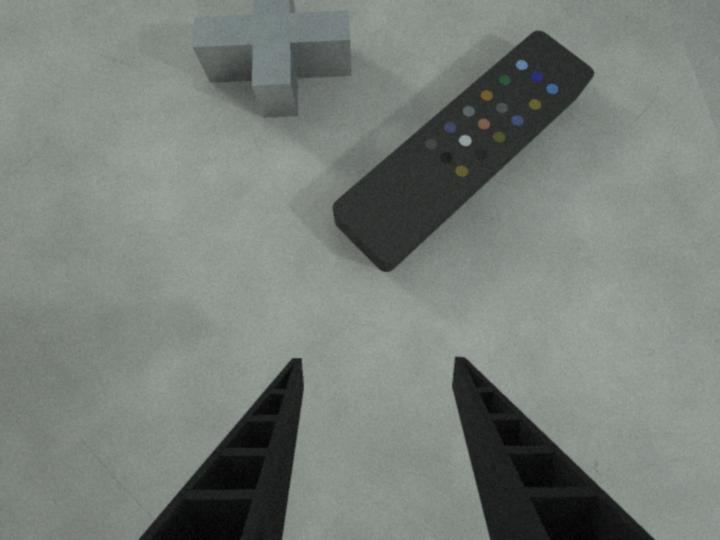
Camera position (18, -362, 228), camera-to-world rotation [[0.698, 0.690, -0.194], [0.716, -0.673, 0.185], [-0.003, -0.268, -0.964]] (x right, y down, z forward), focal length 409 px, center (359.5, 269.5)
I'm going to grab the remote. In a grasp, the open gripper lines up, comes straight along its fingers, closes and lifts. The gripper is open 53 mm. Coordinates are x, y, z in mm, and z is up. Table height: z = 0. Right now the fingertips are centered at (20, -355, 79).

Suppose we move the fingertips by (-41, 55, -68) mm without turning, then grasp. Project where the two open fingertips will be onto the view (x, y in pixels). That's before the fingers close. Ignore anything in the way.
(343, 251) and (438, 250)

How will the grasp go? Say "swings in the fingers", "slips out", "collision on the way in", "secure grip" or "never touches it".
slips out
